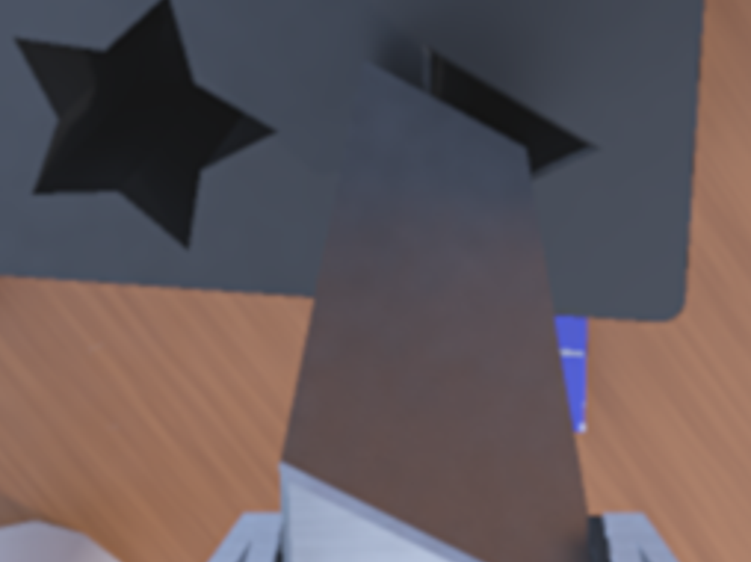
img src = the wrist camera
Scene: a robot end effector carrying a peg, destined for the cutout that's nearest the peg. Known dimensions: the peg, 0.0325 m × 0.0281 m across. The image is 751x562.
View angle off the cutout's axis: 25°
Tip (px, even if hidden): (418, 147)
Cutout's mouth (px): (482, 142)
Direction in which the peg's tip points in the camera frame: [0.00, -0.27, 0.96]

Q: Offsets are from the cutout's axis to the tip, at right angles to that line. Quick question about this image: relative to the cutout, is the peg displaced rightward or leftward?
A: It's displaced leftward.

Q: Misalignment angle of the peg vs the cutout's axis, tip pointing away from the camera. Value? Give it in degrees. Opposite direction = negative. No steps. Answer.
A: 7
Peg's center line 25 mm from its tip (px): (415, 200)
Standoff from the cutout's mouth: 4.3 mm
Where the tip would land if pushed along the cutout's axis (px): (422, 137)

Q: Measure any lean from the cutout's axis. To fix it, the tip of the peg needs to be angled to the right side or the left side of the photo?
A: It needs to be angled to the right side.

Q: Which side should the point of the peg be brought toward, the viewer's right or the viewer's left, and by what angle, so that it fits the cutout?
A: The viewer's right, 7°
